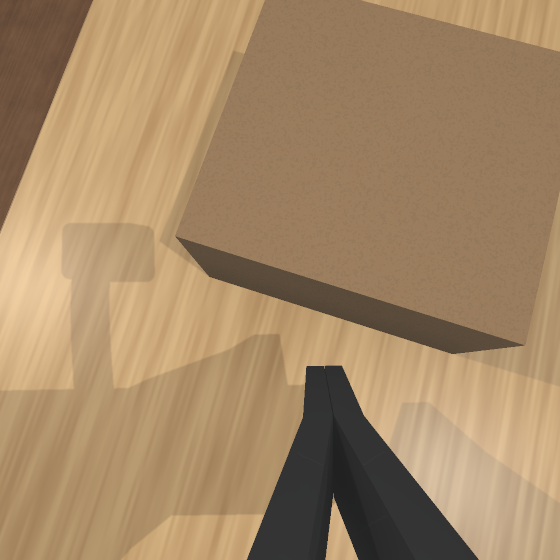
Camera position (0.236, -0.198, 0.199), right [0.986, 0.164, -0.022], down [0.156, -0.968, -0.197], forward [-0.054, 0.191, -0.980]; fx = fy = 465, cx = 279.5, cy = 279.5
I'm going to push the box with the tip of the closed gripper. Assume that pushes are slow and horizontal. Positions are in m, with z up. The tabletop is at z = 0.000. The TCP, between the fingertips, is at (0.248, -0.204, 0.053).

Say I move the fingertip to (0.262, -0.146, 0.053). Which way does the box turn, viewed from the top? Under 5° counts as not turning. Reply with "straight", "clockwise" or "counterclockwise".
counterclockwise

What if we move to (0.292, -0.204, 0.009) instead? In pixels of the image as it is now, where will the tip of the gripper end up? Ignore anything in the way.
(427, 413)

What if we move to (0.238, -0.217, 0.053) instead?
(285, 437)

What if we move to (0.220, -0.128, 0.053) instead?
(276, 155)

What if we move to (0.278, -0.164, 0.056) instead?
(439, 285)
